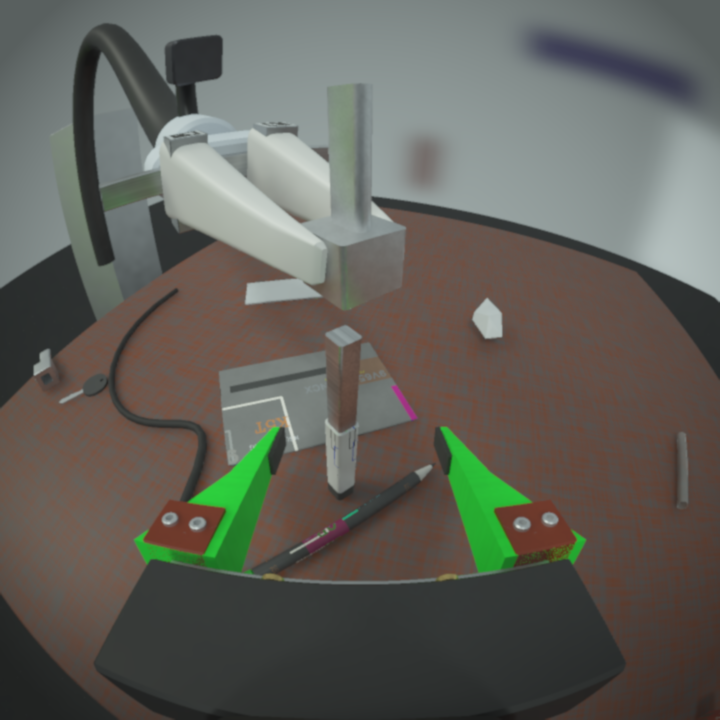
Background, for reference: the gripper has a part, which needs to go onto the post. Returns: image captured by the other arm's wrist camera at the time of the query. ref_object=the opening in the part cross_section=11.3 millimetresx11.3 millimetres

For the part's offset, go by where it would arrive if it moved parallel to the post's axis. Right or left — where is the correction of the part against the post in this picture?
Left
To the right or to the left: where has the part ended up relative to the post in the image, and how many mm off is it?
To the right, 2 mm
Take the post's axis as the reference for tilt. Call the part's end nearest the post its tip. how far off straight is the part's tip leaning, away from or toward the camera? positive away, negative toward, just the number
+2°
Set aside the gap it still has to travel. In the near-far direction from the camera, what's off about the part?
It's too near the camera.
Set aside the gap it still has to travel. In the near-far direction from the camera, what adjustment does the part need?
Move it farther from the camera.
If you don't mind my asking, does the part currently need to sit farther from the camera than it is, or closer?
farther
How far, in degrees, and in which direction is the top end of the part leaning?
3° to the left
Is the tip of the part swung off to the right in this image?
Yes.
